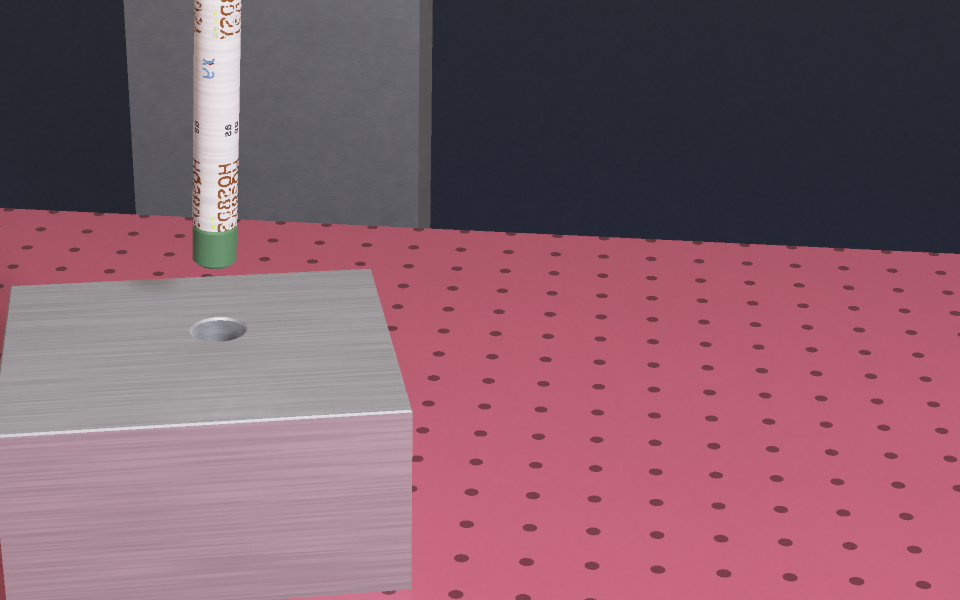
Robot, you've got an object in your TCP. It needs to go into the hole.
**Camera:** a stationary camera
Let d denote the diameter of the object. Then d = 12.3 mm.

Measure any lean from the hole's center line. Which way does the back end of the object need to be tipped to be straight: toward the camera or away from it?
The back end needs to be tipped away from the camera.
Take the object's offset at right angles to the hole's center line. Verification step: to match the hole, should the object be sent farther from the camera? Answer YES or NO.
NO
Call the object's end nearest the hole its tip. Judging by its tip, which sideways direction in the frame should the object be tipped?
Right
